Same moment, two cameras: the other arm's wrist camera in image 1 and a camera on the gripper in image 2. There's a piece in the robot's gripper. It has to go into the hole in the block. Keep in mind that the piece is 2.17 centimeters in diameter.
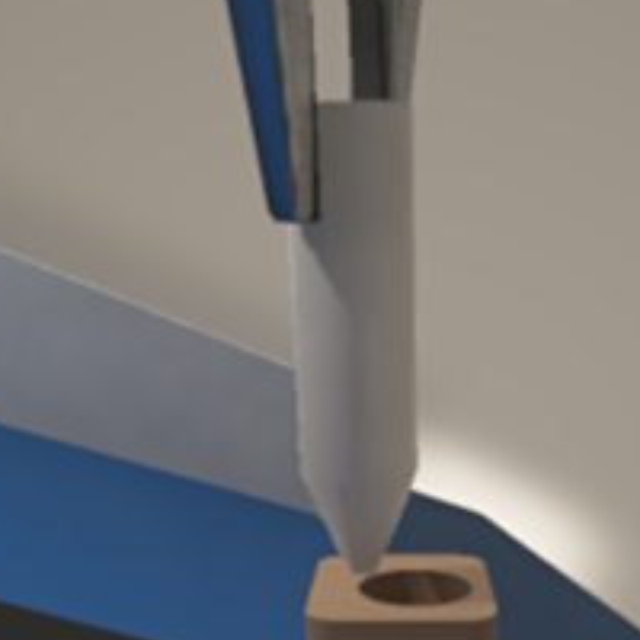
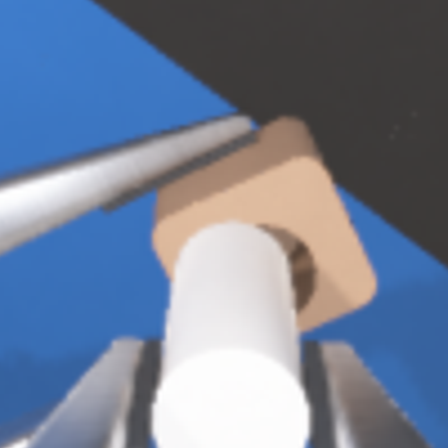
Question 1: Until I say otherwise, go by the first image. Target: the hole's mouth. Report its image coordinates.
(415, 587)
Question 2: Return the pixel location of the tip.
(363, 570)
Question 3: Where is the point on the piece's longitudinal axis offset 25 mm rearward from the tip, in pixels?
(359, 441)
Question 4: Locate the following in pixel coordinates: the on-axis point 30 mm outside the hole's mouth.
(415, 434)
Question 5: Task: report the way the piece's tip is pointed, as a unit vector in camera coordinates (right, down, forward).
[0.02, 0.96, 0.29]
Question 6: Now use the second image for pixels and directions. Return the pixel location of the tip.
(232, 246)
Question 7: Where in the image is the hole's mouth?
(262, 276)
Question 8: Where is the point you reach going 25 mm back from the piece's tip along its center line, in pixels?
(232, 287)
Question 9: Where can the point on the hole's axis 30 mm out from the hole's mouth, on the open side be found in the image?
(272, 330)
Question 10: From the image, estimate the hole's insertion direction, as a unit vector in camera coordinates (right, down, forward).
[0.00, -0.23, 0.97]
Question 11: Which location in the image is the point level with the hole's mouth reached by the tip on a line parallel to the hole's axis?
(232, 239)
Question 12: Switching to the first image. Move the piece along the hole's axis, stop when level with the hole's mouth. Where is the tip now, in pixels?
(363, 590)
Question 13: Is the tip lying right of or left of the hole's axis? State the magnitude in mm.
10.0 mm left
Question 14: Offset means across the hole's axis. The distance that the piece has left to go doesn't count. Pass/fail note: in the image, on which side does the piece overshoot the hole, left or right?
Left
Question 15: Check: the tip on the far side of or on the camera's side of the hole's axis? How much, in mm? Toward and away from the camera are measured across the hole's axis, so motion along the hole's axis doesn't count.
2.2 mm to the camera's side
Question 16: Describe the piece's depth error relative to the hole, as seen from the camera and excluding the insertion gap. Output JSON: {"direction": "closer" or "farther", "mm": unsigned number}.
{"direction": "closer", "mm": 2.2}
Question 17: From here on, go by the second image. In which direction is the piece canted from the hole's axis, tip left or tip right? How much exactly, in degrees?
2 degrees right
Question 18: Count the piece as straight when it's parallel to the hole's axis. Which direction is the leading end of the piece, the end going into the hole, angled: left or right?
right
